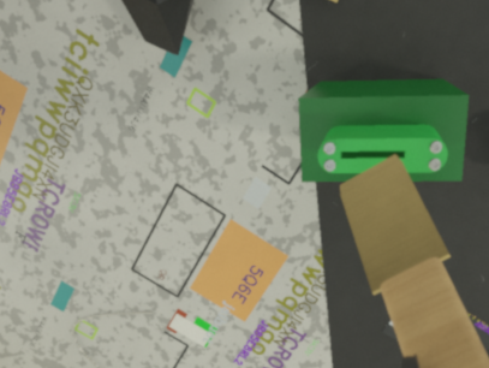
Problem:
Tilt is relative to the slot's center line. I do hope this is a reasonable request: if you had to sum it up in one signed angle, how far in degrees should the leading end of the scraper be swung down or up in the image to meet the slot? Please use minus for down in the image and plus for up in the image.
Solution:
-17°

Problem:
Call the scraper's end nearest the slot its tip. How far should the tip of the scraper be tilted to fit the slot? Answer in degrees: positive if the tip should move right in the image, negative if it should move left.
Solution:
+13°

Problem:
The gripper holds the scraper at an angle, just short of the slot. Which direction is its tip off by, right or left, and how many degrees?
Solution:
Left, 13 degrees

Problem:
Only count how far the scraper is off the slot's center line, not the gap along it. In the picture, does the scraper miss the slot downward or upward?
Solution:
It misses downward in the picture.

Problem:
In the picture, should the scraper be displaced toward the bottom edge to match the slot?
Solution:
No

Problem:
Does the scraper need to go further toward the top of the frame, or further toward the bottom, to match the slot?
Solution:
Further toward the top

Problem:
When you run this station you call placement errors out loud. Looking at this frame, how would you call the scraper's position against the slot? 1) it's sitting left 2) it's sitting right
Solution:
1

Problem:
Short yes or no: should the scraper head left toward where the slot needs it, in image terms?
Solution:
No

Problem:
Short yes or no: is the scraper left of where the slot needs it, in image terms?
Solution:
Yes

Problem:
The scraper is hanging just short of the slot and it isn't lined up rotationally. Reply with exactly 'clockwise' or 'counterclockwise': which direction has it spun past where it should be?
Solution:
counterclockwise
